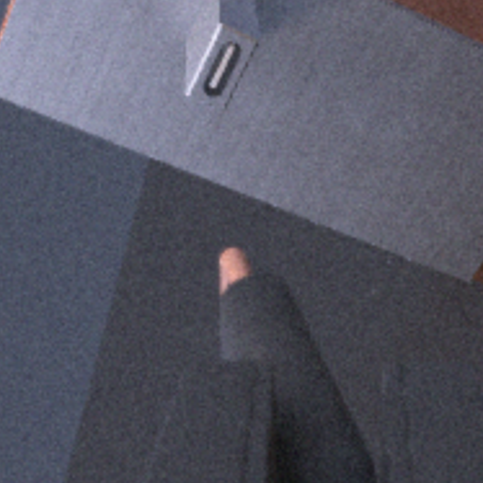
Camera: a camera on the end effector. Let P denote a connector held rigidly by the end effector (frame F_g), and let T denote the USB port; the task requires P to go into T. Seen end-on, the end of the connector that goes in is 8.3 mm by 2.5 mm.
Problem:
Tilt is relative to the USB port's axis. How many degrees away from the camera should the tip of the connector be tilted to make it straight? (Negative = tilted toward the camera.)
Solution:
8°
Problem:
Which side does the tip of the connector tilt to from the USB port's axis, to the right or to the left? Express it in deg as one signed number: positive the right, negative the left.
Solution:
-15
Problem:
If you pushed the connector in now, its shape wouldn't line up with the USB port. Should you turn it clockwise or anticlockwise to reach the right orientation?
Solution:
Turn it clockwise.
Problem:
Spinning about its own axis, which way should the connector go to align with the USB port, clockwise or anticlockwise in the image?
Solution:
It should go clockwise.
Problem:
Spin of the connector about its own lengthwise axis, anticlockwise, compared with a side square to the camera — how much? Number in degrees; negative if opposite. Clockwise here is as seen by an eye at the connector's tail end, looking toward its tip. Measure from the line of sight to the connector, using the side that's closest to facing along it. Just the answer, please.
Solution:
-16
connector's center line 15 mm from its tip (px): (278,381)
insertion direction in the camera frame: [-0.10, -0.60, 0.79]
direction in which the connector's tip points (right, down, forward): [-0.34, -0.67, 0.66]
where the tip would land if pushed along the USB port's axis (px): (222,68)
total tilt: 16°
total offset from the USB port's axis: 0.1 mm
